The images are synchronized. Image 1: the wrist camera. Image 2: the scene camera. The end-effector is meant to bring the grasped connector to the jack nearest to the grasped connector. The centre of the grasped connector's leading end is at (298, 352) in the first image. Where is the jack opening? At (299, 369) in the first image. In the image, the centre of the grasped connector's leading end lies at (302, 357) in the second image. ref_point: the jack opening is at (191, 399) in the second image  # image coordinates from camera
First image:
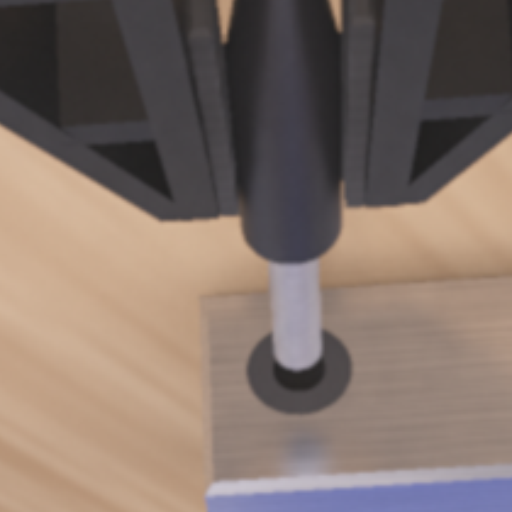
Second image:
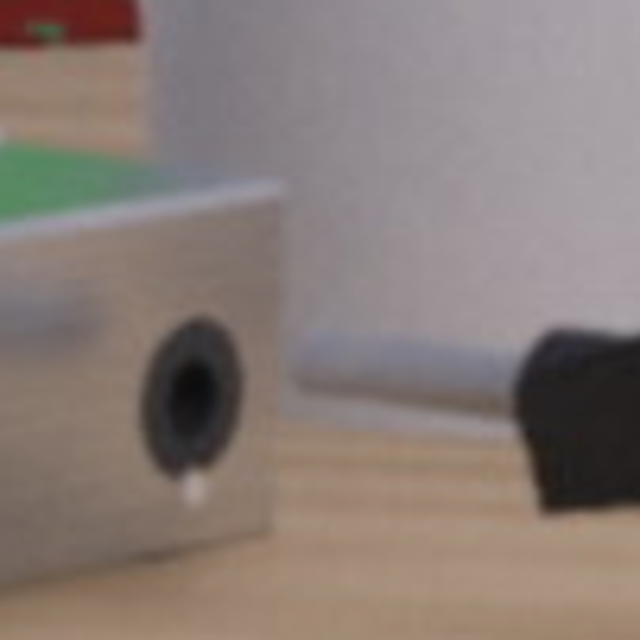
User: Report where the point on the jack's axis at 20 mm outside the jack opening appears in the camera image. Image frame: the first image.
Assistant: (291, 233)
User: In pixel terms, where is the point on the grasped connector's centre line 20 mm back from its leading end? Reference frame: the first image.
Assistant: (290, 206)
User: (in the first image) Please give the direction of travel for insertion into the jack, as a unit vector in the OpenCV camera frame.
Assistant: [0.08, 0.44, 0.90]
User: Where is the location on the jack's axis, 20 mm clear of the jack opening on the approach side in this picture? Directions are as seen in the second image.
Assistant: (468, 441)
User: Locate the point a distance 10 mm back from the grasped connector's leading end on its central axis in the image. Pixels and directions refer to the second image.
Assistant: (441, 377)
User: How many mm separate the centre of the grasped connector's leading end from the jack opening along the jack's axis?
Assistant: 8 mm
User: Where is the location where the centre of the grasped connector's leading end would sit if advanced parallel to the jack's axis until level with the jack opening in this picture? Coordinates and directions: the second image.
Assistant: (193, 341)
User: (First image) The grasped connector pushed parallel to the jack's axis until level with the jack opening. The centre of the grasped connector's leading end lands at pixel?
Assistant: (301, 401)
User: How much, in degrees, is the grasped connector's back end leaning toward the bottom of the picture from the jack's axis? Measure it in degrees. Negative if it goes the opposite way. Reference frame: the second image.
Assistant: 0
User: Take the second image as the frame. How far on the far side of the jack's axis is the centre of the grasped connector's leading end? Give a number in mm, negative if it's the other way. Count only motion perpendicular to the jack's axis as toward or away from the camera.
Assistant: -1
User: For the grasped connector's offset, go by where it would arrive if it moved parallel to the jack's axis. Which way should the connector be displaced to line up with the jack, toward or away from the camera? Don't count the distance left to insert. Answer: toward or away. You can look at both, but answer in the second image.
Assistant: away
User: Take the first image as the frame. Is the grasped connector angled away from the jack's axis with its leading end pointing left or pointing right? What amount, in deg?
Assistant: 0°
